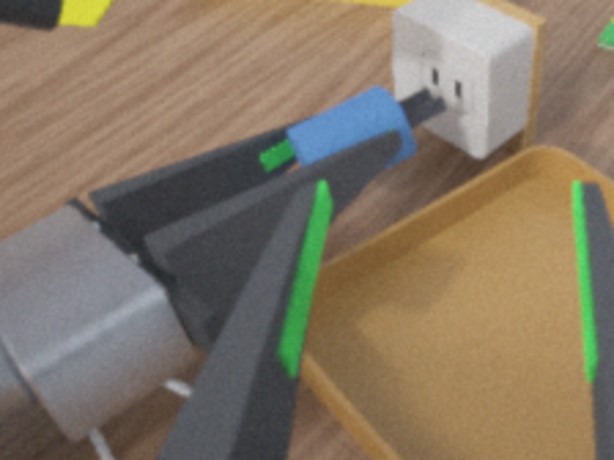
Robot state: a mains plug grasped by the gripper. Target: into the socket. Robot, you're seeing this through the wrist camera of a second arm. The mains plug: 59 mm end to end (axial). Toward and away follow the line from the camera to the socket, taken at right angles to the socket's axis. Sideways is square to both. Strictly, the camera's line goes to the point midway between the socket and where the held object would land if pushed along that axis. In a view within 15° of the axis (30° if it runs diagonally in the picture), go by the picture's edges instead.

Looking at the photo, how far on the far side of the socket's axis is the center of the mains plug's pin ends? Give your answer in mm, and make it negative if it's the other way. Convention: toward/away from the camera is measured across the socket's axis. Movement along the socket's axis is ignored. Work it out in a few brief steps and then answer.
Tip at (437,97), socket at (446,82)
Gap along the axis ≈ 9.7 mm
Pushed straight in, it lands at (453,86)
Its miss has a component of 3.9 px closer to the camera
Scale that way ≈ 1.49 px/mm
Offset = 3.9 / 1.49 = 2.6 mm
Answer: -2.6
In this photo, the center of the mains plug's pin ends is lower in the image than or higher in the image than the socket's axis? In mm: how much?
lower, 3.0 mm
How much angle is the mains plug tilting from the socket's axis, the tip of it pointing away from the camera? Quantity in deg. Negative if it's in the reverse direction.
-19
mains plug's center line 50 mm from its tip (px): (326,155)
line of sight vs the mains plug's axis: 73 degrees
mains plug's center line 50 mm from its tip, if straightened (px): (343,158)
